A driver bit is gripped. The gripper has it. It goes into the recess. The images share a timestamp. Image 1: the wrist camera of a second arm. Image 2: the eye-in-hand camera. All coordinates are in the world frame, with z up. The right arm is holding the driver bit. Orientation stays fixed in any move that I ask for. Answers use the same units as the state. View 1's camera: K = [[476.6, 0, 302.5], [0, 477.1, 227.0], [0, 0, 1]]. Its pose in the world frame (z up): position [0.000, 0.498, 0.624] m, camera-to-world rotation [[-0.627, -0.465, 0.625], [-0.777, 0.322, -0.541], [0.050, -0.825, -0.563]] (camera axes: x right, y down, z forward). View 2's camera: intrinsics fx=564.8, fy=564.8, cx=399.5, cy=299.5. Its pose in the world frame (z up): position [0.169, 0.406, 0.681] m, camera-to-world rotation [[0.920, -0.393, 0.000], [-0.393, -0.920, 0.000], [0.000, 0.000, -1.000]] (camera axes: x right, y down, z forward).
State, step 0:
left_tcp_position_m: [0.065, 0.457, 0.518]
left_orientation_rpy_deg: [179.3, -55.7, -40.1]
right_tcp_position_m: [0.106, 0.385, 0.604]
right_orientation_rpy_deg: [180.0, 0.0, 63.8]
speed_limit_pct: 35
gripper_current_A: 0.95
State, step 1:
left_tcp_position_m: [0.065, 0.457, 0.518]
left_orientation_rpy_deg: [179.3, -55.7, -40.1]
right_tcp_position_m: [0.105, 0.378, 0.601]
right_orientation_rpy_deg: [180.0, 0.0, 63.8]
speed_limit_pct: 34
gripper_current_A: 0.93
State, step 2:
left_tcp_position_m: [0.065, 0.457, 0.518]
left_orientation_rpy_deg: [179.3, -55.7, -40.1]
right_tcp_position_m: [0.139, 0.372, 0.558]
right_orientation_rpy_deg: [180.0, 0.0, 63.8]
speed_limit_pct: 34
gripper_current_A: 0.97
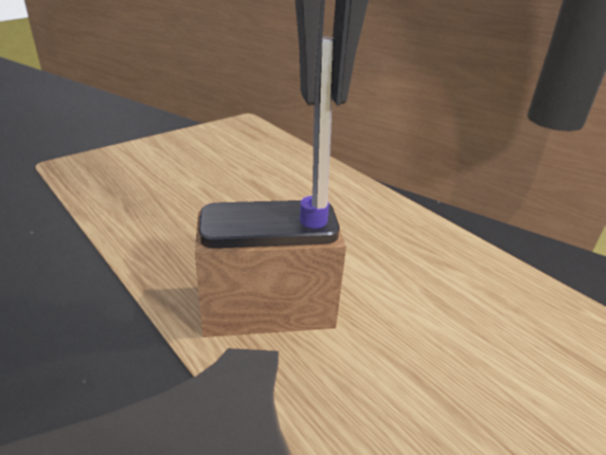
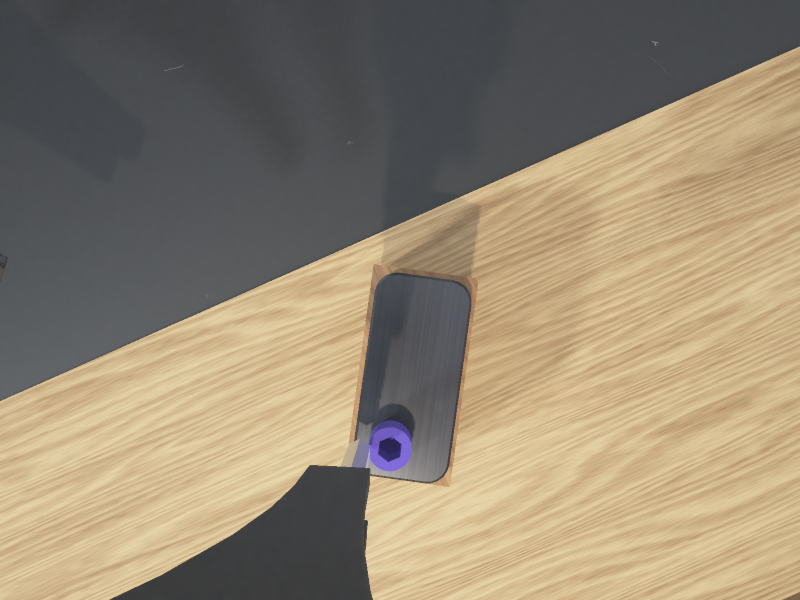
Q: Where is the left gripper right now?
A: [0.065, 0.457, 0.518]
